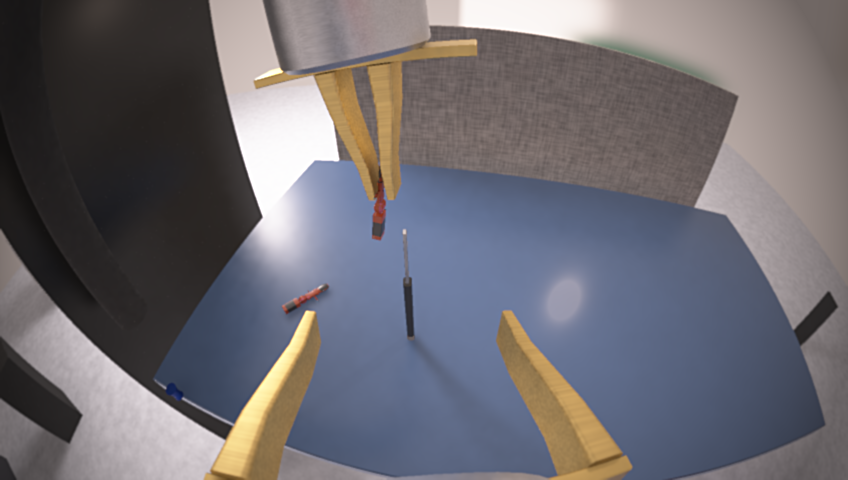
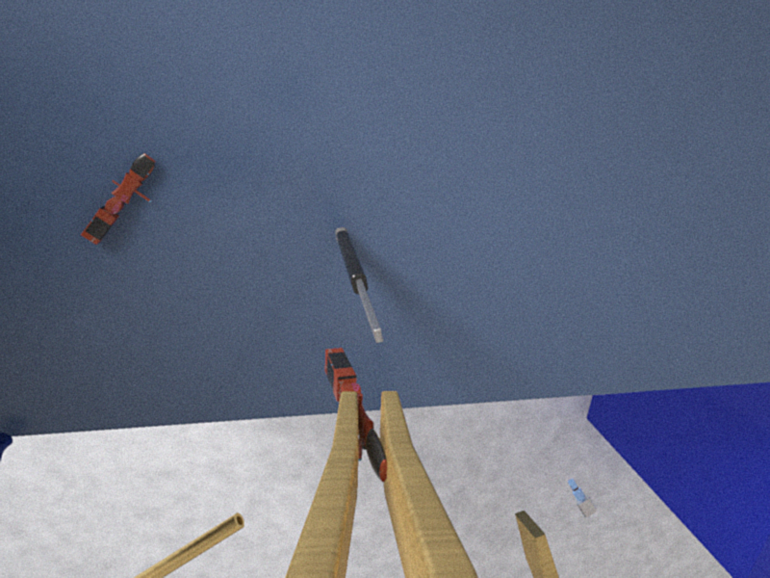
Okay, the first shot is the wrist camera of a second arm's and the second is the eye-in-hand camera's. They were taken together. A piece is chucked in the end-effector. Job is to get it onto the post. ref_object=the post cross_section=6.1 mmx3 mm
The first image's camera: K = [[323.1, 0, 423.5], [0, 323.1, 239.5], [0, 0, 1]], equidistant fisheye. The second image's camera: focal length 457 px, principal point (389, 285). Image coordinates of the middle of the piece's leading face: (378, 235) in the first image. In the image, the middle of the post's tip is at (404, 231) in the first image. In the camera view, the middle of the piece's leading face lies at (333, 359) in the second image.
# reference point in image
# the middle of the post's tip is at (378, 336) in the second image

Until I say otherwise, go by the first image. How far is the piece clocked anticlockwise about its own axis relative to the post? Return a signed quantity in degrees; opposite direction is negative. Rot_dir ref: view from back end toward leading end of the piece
-14

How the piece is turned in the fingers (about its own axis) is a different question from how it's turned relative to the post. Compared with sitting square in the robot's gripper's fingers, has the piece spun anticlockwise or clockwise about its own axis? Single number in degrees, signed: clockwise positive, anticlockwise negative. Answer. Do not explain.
2

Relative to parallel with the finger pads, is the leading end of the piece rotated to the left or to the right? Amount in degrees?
Left, 14°

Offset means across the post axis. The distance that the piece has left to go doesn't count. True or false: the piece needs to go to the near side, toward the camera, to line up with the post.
False

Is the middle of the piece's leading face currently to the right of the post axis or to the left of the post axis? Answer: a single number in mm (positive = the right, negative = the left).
-20.0

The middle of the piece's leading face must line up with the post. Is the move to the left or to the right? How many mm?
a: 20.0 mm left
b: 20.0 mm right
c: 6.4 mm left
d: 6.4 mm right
b

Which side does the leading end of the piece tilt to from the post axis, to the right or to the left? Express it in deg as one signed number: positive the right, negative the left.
-8

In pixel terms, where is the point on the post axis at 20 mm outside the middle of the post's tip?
(403, 210)

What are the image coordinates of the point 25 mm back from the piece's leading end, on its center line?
(379, 208)

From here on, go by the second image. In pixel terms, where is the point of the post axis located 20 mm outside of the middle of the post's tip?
(388, 362)

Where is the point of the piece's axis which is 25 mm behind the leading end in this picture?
(348, 393)

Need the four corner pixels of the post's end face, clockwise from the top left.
(373, 330), (381, 328), (383, 341), (376, 343)

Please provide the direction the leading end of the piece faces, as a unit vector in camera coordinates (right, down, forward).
[-0.32, -0.33, 0.89]

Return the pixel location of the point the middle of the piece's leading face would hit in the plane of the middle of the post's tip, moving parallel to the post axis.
(333, 358)

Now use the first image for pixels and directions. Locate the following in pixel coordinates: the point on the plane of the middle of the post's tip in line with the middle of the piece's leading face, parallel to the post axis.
(378, 236)
